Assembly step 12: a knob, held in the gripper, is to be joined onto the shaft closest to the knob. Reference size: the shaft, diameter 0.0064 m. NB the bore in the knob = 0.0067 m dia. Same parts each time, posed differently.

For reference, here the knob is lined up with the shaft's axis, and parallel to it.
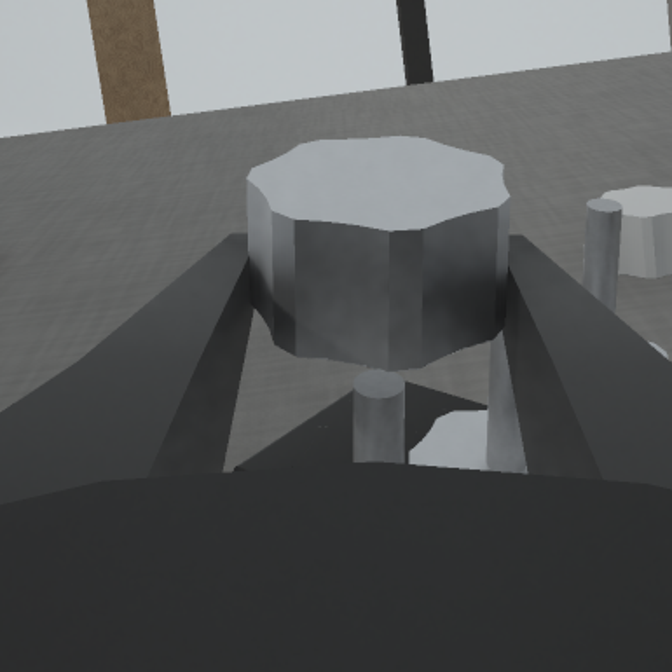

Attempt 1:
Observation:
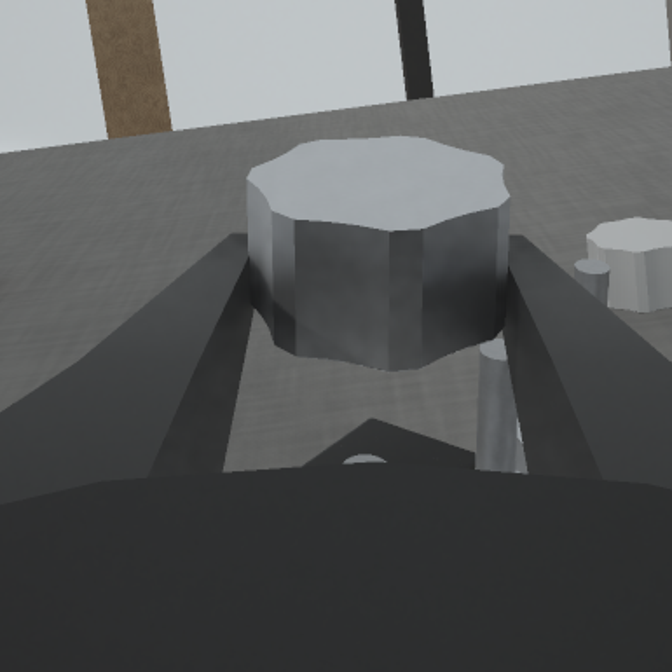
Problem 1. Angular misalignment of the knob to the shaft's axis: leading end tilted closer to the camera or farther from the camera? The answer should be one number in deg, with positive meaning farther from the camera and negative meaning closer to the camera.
0.0

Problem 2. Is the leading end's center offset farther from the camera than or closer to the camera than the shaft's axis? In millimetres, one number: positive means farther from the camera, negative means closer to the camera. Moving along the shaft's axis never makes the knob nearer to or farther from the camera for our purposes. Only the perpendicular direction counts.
1

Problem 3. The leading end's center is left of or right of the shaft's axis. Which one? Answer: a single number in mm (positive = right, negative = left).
2
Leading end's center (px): (379, 302)

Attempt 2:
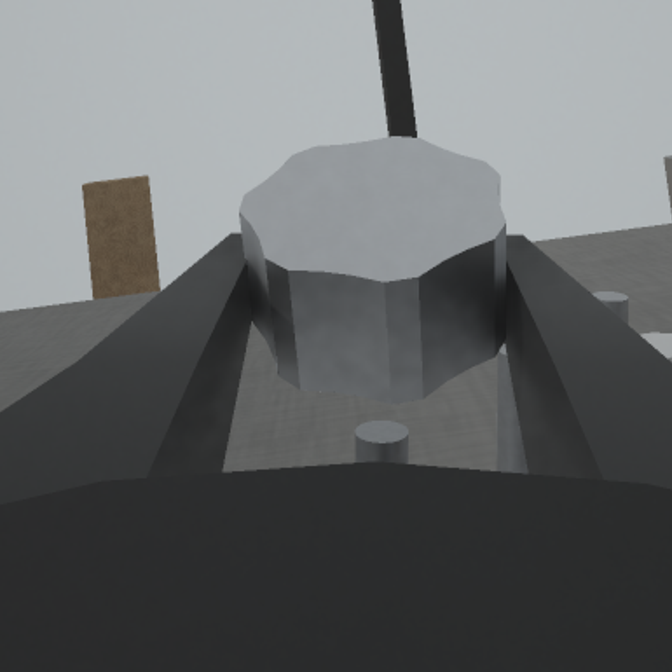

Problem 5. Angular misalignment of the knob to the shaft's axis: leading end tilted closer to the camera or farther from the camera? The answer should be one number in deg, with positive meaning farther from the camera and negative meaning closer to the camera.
21.6

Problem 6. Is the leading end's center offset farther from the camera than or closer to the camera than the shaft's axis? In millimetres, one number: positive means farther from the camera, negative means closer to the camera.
3

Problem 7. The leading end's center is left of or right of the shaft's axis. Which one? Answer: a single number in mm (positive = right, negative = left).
0
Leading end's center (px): (381, 313)

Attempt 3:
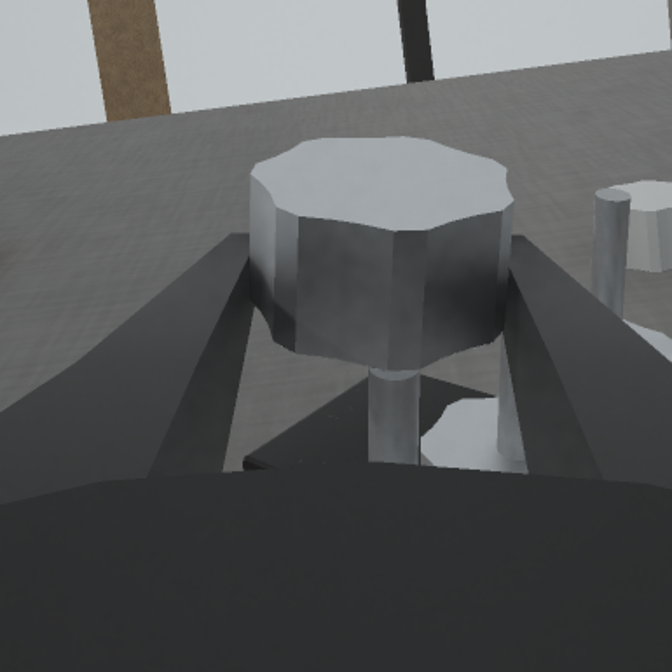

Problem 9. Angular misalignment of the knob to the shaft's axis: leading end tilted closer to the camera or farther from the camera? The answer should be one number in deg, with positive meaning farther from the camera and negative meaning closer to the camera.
-0.1

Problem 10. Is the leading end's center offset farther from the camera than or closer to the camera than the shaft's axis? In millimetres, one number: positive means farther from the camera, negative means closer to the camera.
-2

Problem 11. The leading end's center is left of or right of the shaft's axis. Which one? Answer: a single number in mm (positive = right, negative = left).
-2
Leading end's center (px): (378, 302)

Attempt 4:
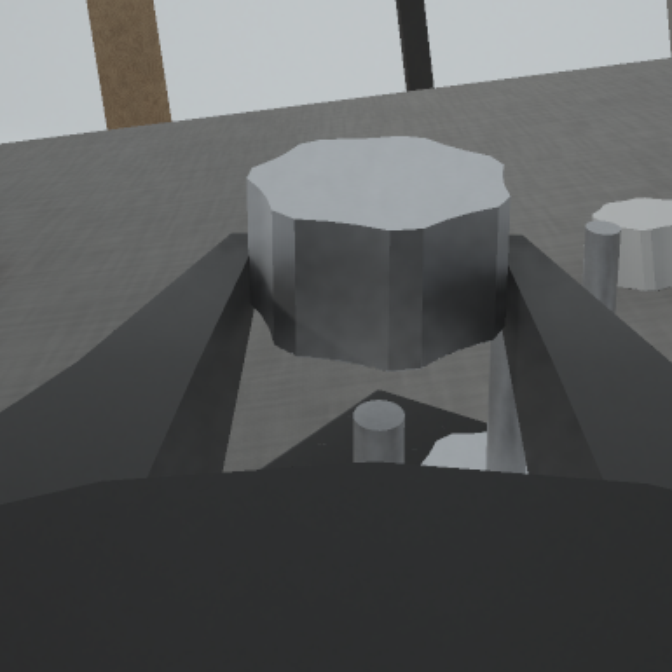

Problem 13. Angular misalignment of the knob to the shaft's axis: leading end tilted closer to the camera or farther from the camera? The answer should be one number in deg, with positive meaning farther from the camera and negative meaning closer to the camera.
-0.1

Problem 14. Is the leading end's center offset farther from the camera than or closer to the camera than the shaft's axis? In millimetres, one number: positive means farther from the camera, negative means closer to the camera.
0

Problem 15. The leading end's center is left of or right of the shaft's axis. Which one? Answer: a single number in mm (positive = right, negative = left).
0
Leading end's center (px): (379, 302)

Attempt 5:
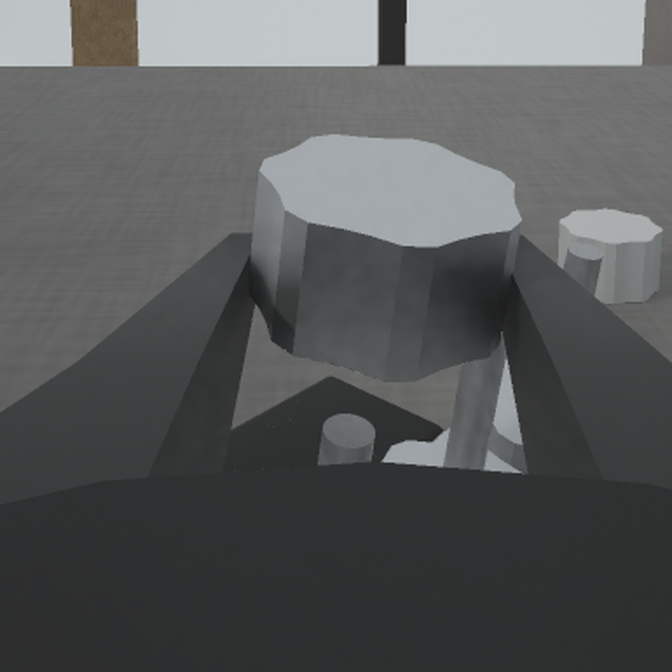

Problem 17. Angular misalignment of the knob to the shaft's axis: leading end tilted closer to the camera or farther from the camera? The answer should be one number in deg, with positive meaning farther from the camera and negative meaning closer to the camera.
0.5

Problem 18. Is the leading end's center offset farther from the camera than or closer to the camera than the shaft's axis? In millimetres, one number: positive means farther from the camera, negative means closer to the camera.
4

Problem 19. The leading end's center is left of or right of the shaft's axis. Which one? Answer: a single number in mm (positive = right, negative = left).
1
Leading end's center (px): (375, 305)

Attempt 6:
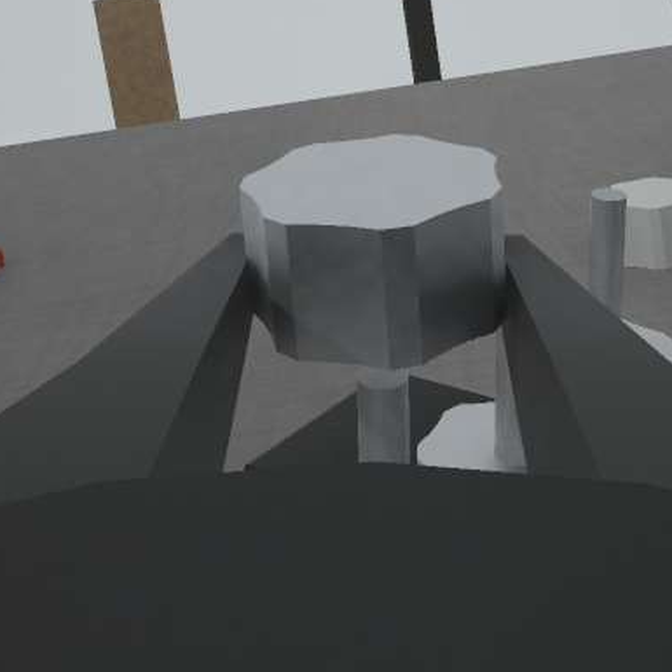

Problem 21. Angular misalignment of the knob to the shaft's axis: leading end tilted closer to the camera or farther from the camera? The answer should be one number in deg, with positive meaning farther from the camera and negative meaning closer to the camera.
-0.1

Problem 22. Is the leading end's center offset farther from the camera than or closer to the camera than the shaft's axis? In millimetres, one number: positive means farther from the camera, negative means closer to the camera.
0

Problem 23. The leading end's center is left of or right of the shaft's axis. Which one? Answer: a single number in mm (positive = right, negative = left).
0
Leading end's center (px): (381, 302)

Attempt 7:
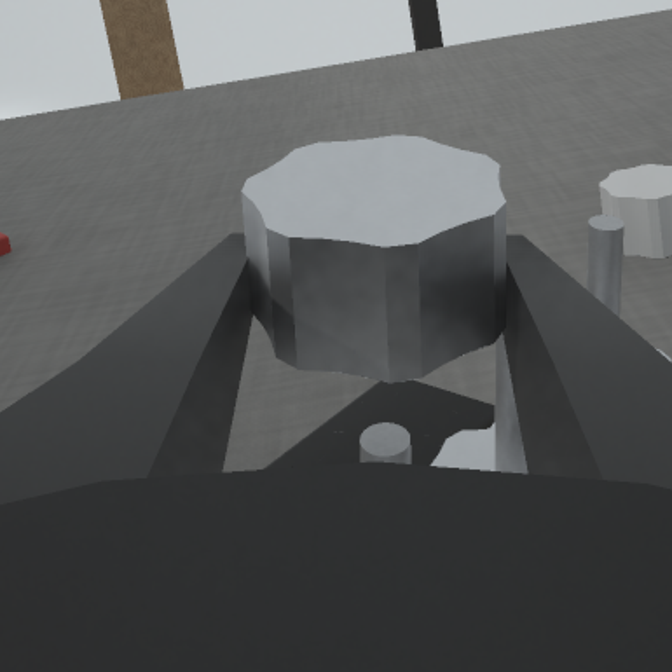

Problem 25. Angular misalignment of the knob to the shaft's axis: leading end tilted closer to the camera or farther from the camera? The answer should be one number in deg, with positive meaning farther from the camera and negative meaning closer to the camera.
0.0

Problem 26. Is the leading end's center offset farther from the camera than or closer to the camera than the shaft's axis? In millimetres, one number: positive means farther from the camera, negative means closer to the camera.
0

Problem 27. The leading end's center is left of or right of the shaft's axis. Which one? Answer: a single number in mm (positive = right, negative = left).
0
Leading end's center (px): (380, 306)
